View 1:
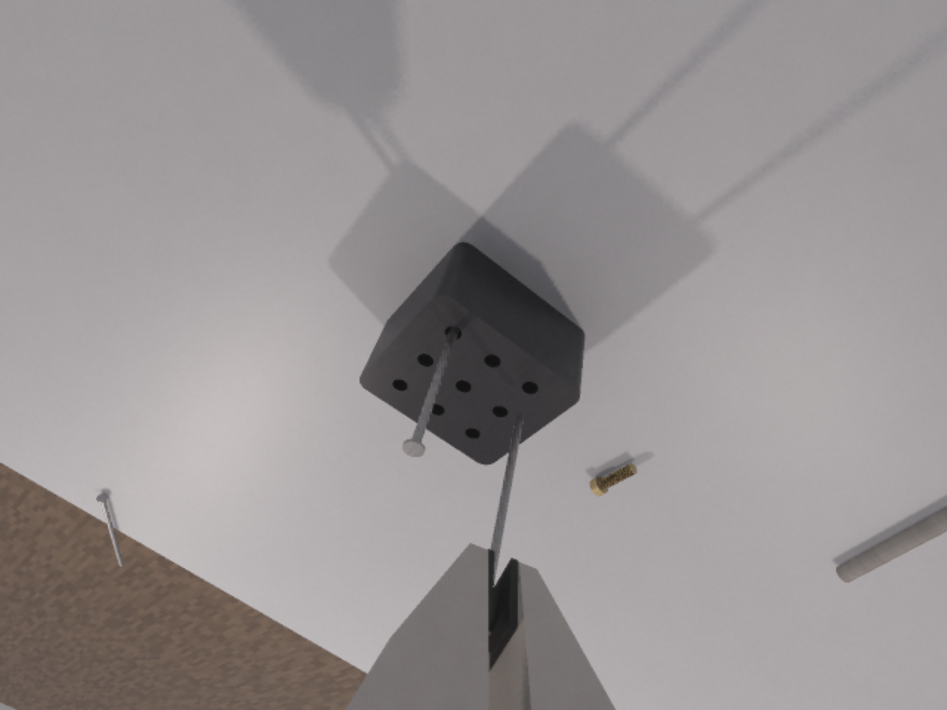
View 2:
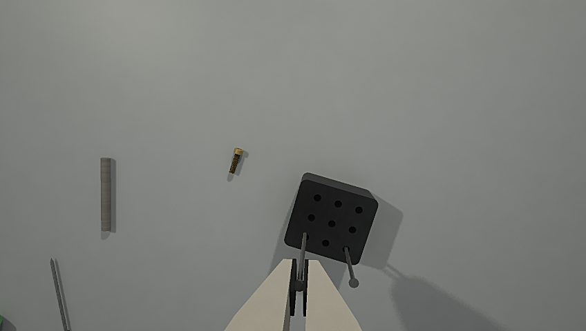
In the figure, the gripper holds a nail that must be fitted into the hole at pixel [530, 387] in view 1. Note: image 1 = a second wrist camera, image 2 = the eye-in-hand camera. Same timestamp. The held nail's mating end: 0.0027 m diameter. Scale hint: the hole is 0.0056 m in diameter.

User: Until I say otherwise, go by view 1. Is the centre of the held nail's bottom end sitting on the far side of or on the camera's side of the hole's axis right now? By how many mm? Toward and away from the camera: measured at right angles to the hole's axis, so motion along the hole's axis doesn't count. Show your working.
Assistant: View 1: leading end at (520,411), hole at (530,387)
View 2: leading end at (305,232), hole at (305,237)
Let g be the gap along the axis, d the offset away from view 1's camera, and s the offset to the right in view 1
s ≈ -1.6 mm
In view 1 it looks 8.3 mm out along the axis: 0.68 g + 0.74 d = 8.3
In view 2 it looks -3.3 mm out along the axis: 0.36 g - 0.87 d + 0.35 s = -3.3
Solving: g = 6.1 mm, d = 5.7 mm
Answer: 5.7 mm to the far side

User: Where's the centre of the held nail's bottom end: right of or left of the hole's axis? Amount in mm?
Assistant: 1.6 mm left
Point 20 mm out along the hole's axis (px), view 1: (522,431)
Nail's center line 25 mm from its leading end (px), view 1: (510,469)
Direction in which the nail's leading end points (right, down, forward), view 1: [0.18, -0.63, 0.75]
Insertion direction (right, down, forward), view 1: [0.18, -0.63, 0.76]
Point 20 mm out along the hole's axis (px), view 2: (304,247)
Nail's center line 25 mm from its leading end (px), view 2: (303,245)
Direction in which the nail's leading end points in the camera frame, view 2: [0.08, -0.13, 0.99]
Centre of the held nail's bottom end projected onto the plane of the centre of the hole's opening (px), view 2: (305,229)
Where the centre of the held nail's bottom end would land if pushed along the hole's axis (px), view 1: (523,399)

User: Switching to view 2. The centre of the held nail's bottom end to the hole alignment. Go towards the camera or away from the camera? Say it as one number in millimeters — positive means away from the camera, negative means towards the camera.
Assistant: 5.9

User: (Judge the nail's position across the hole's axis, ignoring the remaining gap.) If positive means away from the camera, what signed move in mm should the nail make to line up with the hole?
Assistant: +5.9 mm
